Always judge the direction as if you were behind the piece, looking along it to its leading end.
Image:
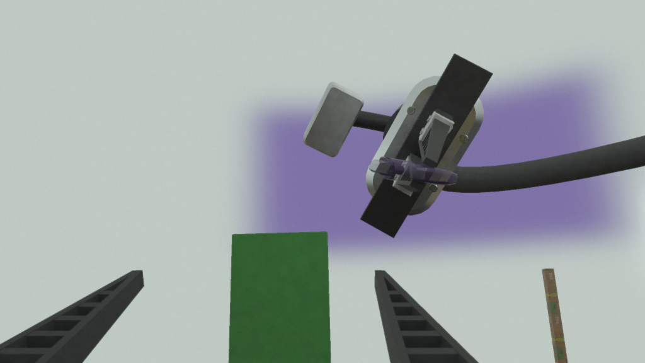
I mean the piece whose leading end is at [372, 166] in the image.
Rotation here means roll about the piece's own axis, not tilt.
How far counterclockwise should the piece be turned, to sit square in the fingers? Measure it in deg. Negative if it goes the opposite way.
16

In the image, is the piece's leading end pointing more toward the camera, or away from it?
Toward
